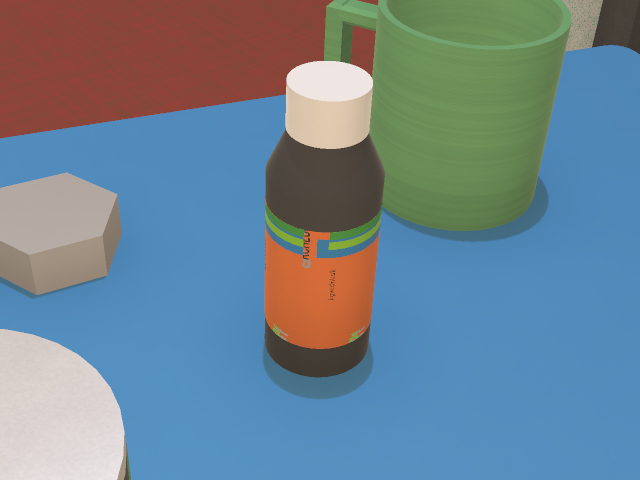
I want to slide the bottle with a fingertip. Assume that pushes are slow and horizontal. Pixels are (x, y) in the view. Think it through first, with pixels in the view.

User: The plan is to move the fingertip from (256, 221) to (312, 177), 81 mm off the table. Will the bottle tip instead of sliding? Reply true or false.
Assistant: Center of mass: (321, 237)
The push is 81 mm up, and the edge of the base is 21 mm past the center of mass.
Tipping takes table friction over about 0.3, and most tables have more.
Answer: true
